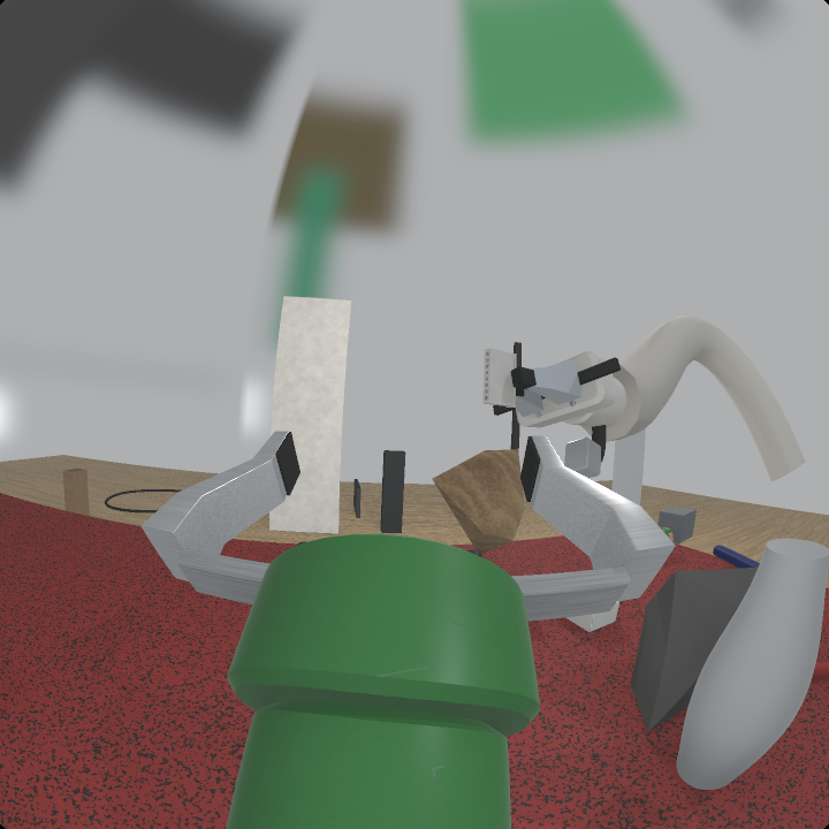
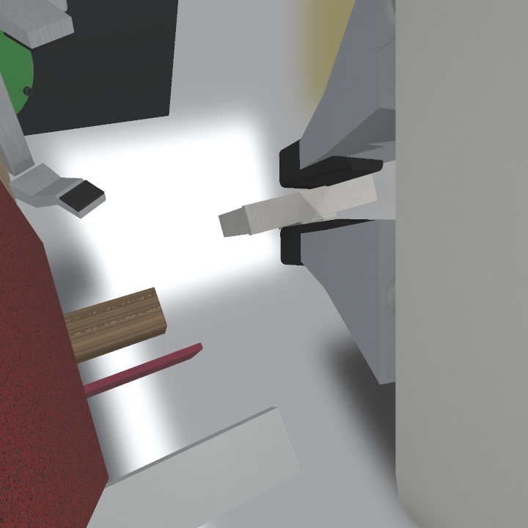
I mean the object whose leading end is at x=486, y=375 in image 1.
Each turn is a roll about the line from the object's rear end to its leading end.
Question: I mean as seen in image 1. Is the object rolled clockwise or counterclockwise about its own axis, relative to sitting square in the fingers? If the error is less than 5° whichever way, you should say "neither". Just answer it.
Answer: Clockwise
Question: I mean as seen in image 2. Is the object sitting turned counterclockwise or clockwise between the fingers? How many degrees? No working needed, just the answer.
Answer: Counterclockwise, 14°
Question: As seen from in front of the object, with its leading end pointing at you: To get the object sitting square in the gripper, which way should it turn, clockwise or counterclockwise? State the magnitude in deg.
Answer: Counterclockwise, 14°
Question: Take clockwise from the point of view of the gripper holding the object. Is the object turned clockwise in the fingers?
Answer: No
